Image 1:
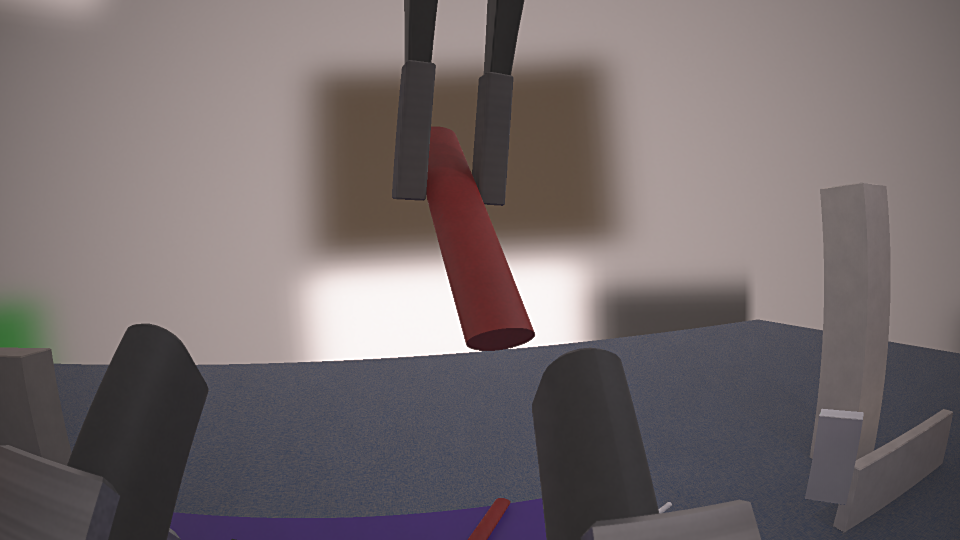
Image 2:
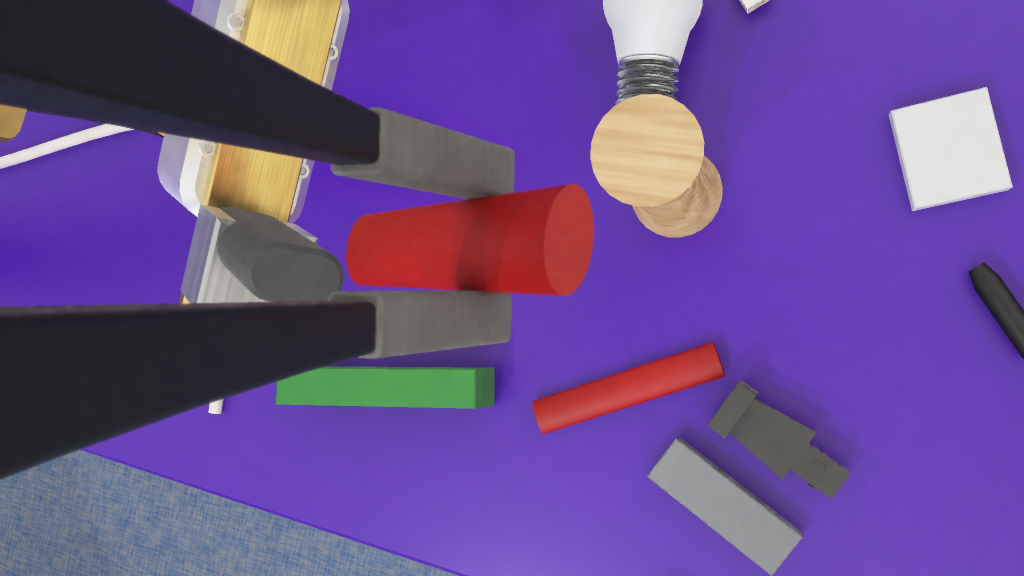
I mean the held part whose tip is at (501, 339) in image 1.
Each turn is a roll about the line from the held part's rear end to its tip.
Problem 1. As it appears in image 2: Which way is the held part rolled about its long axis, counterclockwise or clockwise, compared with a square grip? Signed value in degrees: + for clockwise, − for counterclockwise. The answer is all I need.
6
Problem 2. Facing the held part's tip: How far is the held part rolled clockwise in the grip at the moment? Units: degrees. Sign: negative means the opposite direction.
-6
